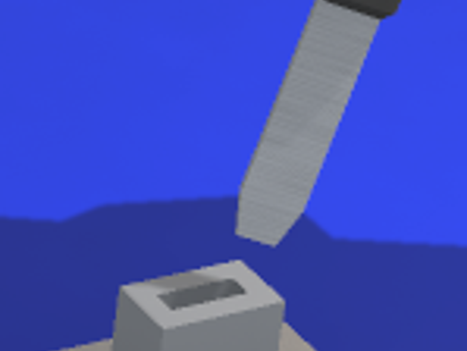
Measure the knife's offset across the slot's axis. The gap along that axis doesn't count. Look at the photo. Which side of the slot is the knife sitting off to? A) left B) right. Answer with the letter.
B
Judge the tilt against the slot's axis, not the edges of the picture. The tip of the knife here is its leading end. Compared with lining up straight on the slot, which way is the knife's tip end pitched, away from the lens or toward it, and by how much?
Toward the lens, 16°
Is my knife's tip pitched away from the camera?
No.
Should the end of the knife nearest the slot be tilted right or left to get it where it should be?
right
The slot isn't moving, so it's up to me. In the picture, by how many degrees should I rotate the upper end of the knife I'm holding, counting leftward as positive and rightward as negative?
14°
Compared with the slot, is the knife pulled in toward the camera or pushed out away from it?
Pushed out
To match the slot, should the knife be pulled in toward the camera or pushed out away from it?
Pulled in
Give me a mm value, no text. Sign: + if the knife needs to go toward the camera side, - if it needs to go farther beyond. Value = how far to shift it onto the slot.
4.1
